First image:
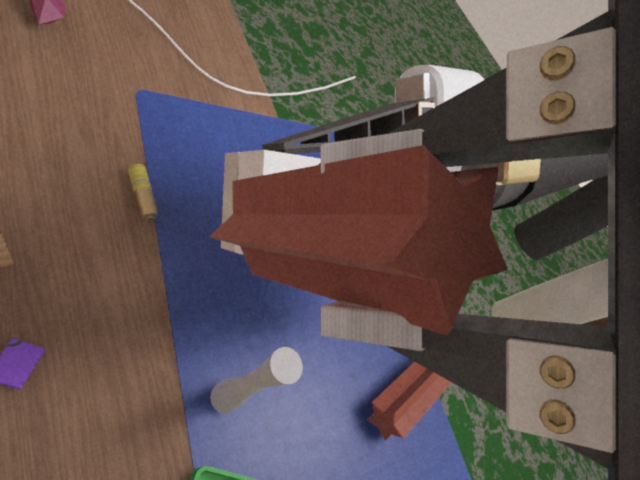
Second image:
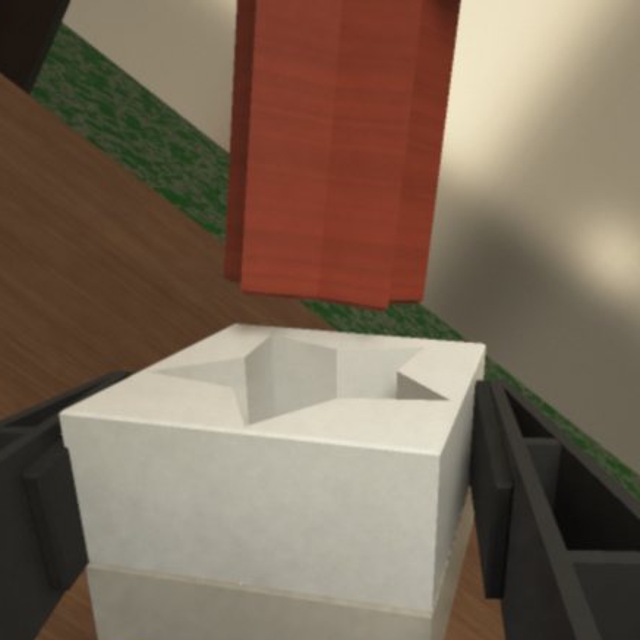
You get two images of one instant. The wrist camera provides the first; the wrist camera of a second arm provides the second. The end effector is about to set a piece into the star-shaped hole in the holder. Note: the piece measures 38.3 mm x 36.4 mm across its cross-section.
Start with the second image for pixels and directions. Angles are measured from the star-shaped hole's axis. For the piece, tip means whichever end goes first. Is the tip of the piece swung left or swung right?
It's swung left.
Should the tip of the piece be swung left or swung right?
It should be swung right.
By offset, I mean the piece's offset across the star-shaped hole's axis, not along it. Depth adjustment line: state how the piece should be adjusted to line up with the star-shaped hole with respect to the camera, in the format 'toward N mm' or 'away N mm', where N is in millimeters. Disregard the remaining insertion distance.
toward 30.4 mm
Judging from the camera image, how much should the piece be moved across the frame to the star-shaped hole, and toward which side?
2.1 mm toward the left
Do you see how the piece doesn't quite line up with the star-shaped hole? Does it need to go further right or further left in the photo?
It needs to go further left.
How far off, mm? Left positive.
-2.1 mm
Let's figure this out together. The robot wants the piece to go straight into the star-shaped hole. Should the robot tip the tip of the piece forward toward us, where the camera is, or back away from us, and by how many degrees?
Back away from us, 5 degrees.
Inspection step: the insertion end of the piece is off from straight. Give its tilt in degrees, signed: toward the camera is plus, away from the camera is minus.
5°
